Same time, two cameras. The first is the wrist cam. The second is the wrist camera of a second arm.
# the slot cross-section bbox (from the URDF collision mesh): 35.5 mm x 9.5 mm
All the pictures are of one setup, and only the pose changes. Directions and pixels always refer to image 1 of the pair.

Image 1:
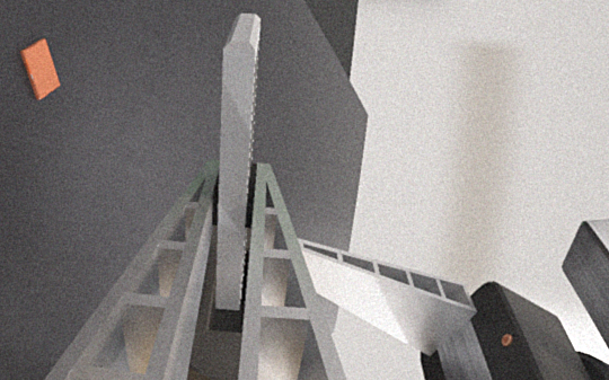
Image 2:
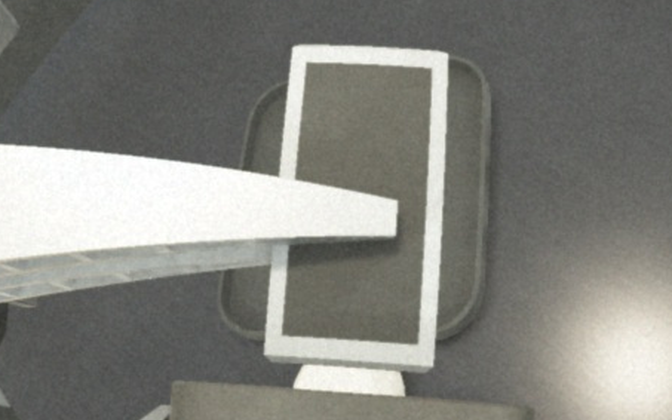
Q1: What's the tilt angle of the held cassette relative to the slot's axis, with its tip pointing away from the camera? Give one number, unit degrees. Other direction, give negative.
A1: 0
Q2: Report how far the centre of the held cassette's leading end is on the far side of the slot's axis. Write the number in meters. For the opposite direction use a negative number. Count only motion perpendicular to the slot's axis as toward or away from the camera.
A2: 0.000
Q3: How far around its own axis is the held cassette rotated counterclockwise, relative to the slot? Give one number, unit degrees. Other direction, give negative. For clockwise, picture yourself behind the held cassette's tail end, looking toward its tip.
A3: 0
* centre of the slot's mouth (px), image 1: (231, 285)
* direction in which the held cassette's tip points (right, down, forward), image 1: [-0.04, 0.87, 0.49]
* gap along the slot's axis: 0.005 m

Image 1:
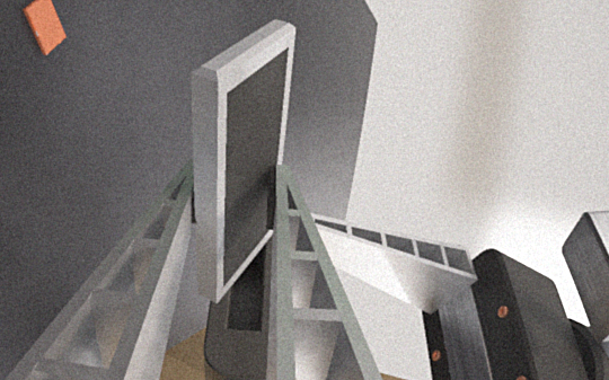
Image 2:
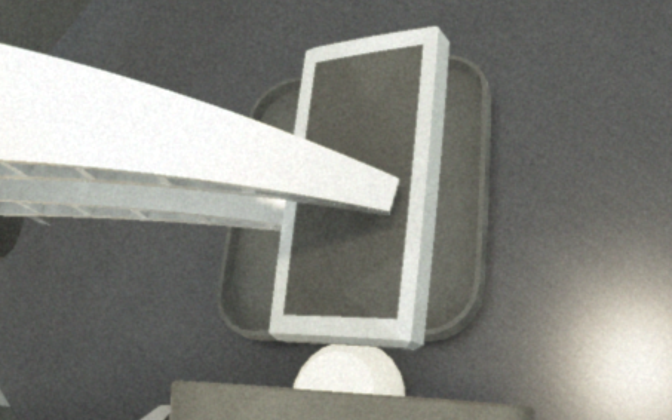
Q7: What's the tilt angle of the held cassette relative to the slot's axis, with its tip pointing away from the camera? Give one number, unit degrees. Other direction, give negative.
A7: -2
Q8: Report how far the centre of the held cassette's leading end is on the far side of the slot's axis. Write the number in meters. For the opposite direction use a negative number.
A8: -0.002
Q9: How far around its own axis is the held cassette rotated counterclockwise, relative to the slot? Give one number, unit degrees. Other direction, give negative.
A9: -27
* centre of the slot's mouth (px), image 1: (247, 279)
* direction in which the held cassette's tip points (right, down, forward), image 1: [-0.03, 0.77, 0.63]
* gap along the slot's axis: 0.009 m

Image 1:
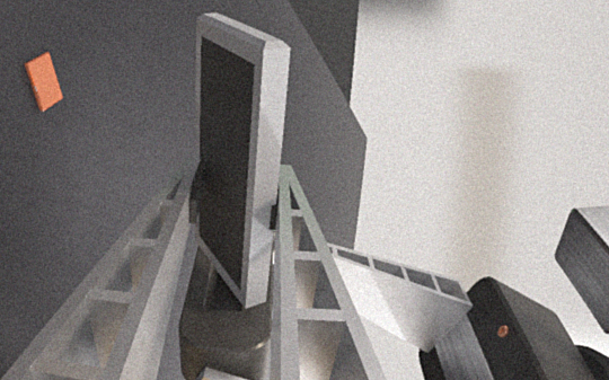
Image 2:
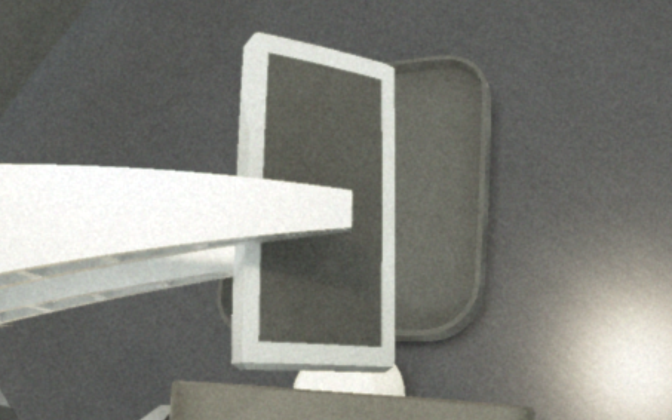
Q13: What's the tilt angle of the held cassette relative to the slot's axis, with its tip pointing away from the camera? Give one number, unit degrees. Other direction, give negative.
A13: 3
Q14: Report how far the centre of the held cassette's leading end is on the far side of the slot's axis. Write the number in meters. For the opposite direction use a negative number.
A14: -0.006
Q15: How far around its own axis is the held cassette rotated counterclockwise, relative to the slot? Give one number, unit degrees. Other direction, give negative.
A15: 32
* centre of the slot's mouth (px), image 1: (227, 269)
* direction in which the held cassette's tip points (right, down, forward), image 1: [-0.04, 0.87, 0.49]
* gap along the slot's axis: 0.004 m

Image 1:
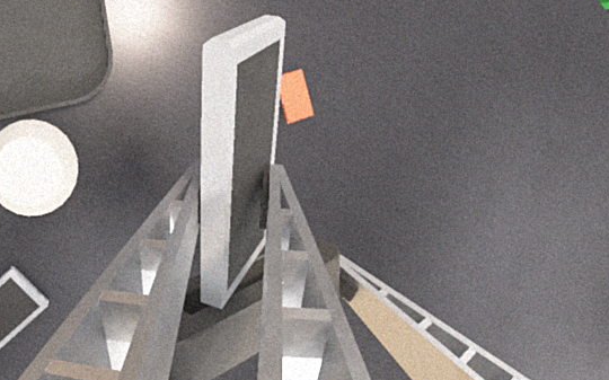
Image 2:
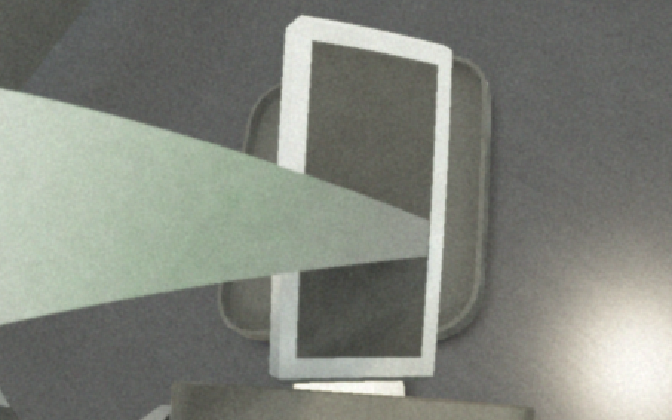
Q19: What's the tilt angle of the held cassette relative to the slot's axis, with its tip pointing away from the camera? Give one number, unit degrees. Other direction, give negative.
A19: 10
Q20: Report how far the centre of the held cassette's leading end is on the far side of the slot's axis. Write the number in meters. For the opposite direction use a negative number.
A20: 0.001
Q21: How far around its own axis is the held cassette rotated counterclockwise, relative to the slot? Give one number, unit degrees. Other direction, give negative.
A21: 27
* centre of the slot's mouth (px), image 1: (233, 281)
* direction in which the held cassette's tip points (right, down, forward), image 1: [-0.04, 0.87, 0.49]
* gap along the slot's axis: 0.002 m

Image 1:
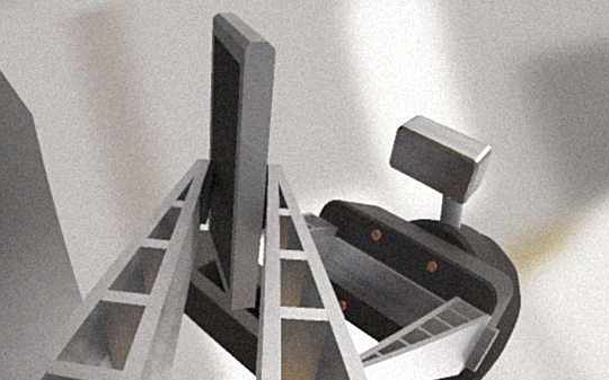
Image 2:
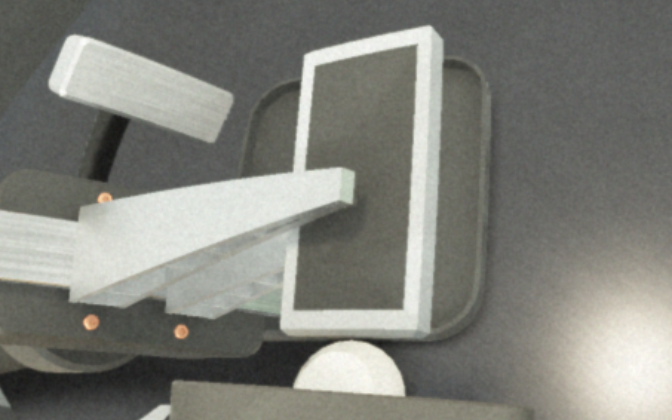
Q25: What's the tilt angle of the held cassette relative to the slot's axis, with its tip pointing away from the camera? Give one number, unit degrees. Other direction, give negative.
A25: 0
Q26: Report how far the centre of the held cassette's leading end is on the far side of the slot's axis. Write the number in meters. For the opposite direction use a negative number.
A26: -0.005
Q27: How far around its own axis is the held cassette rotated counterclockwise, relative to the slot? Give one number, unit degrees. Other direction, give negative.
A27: -28
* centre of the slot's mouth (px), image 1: (244, 291)
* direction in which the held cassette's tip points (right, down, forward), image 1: [-0.04, 0.87, 0.49]
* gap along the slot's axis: 0.012 m

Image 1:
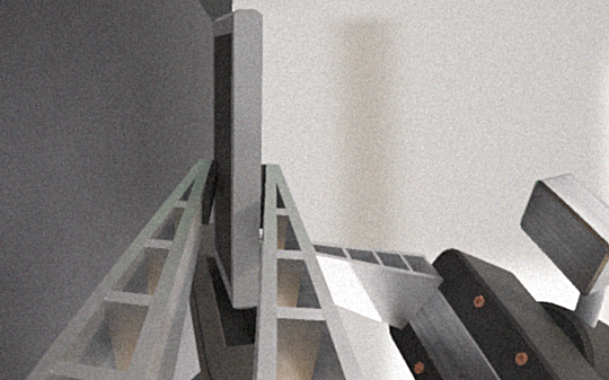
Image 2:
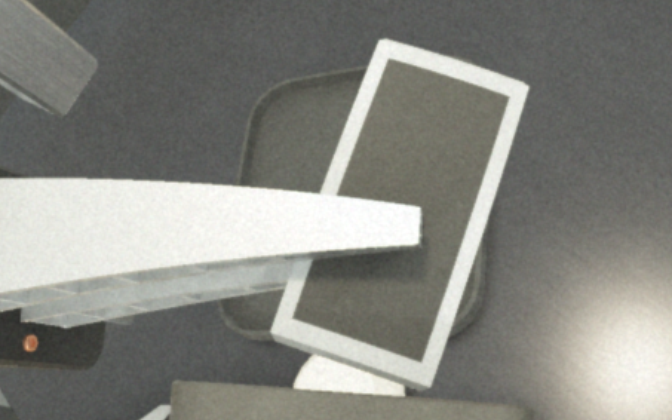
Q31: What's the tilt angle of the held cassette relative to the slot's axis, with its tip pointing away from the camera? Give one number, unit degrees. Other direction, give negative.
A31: -15
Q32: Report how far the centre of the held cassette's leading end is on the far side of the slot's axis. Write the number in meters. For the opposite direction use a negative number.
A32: 0.000
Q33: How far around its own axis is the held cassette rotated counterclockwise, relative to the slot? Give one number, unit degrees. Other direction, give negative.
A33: 0
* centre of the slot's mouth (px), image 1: (232, 295)
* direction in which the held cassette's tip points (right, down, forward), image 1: [0.00, 0.97, 0.25]
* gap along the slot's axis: 0.005 m
